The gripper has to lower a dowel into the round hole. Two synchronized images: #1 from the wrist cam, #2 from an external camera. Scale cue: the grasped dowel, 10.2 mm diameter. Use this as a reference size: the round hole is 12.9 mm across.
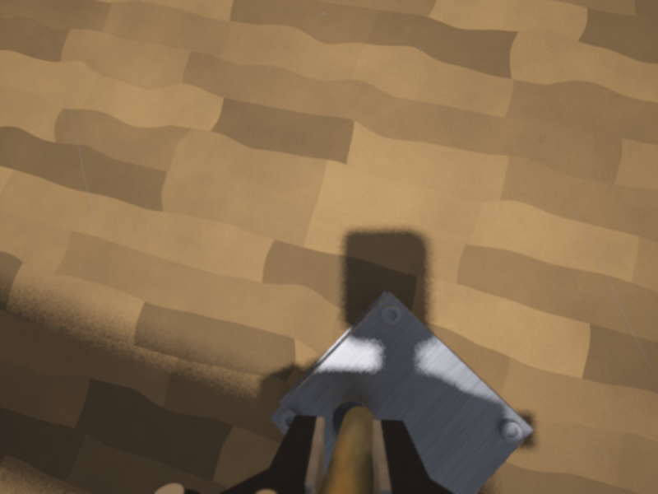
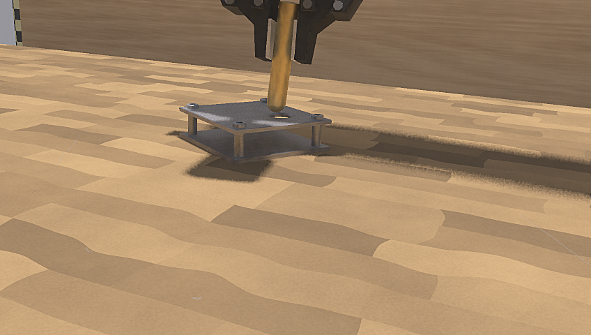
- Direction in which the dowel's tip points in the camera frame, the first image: [0.17, 0.18, 0.97]
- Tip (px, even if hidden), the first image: (360, 419)
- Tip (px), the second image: (275, 111)
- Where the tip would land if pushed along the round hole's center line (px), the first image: (360, 416)
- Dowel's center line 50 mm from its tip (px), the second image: (287, 16)
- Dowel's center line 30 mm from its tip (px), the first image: (351, 467)
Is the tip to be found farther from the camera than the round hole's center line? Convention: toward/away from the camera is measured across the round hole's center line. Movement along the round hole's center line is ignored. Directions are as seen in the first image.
No
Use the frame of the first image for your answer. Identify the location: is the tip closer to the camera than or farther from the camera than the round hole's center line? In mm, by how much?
Closer, 2 mm
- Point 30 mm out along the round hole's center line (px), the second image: (283, 59)
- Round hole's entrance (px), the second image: (281, 115)
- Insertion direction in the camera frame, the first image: [0.07, 0.13, 0.99]
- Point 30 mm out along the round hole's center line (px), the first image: (352, 479)
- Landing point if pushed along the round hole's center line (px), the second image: (274, 115)
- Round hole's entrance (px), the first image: (351, 423)
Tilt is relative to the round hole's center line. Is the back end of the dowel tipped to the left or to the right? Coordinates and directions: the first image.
left
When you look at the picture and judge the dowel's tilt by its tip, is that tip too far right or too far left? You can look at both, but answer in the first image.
The tip is too far right.
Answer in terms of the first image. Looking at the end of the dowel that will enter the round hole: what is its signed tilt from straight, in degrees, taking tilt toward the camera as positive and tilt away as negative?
-3°
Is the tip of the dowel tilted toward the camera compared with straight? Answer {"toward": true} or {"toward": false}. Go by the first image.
{"toward": false}
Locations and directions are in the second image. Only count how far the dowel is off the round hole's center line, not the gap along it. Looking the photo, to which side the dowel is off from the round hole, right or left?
Left
